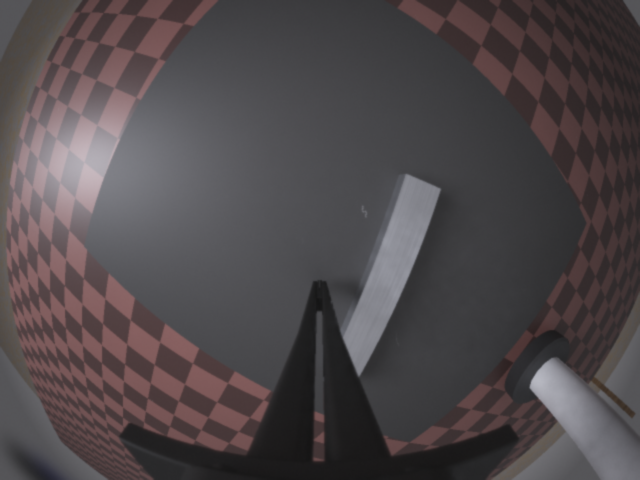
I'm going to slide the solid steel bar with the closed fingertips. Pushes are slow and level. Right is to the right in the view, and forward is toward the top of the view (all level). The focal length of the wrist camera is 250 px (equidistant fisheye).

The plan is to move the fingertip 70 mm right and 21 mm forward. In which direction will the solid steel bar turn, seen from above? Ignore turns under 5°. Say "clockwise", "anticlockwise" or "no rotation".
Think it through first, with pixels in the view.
The push goes from (319, 286) to (430, 252).
In the view, it goes mostly right.
The center of mass is at (377, 293).
The push's line passes above the center of mass.
Pushing right, above the center of mass, turns it clockwise.
Answer: clockwise

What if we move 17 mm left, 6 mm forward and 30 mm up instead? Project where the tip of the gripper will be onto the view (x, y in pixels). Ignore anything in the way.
(284, 297)
